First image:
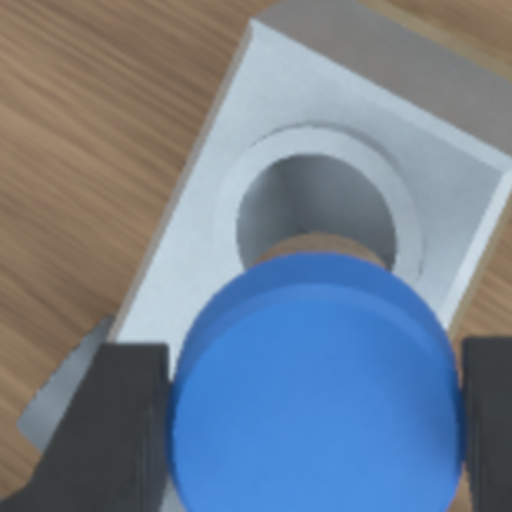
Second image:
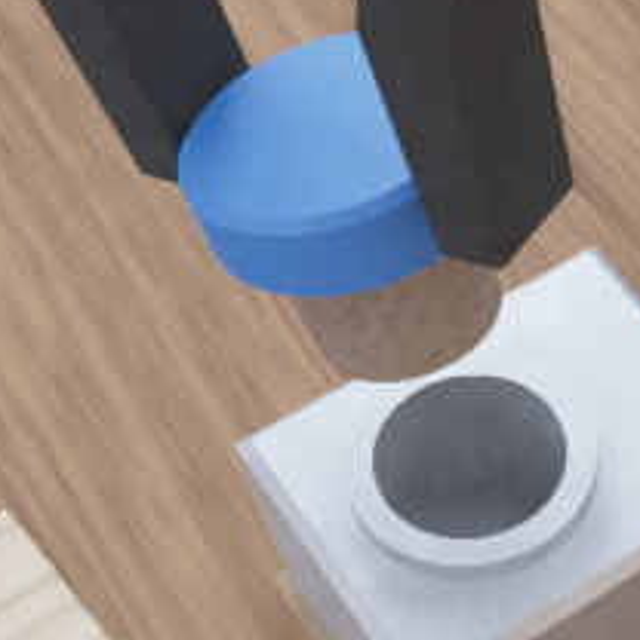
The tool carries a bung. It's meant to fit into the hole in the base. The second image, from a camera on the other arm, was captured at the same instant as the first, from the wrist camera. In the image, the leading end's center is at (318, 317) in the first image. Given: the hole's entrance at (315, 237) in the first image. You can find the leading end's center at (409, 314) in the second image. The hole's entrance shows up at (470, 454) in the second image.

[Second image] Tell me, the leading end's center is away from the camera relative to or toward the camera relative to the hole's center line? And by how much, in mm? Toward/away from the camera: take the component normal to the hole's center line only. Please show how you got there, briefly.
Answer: The second image: leading end at (409, 314), hole at (470, 454)
The first image: leading end at (318, 317), hole at (315, 237)
Let g be the gap along the axis, d the offset away from the second image's camera, and s the offset to the right in the second image
s ≈ -3.0 mm
In the second image it looks 14.5 mm out along the axis: 0.54 g + 0.84 d + 0.01 s = 14.5
In the first image it looks 5.4 mm across the axis (right is positive): 0.99 d - 0.16 s = 5.4
Solving: g = 19.2 mm, d = 5.0 mm
Answer: away, 5.0 mm

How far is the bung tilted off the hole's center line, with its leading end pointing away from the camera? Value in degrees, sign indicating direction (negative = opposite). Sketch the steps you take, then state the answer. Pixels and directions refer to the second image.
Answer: Leading end at (409, 314)
20 mm back along its center line: (341, 150)
If it were straight, that would be at (377, 177)
The difference has a component of 38.2 px away from the camera
At about 8.66 px/mm, that's 38.2 / 8.66 = 4.4 mm
Its tail end leans asin(4.4 / 20) = 13° that way, so its leading end points toward the camera
Answer: -13

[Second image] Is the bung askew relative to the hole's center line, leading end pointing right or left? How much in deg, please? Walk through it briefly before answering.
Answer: Leading end at (409, 314)
20 mm back along its center line: (341, 150)
If it were straight, that would be at (377, 177)
The difference has a component of 30.1 px left
At about 11.55 px/mm, that's 30.1 / 11.55 = 2.6 mm
Its tail end leans asin(2.6 / 20) = 7° that way, so its leading end points right
Answer: right, 7°
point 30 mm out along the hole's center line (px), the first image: (238, 337)
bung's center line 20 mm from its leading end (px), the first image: (315, 420)
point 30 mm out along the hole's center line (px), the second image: (434, 281)
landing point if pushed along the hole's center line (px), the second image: (434, 421)
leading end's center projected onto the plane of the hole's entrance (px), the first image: (359, 255)

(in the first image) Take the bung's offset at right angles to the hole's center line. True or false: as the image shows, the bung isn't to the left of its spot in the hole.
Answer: True

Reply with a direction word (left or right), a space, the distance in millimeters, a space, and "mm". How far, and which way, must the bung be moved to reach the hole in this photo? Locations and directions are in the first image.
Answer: left 5.6 mm

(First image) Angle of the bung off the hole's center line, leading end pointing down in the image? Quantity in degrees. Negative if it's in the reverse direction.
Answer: -4
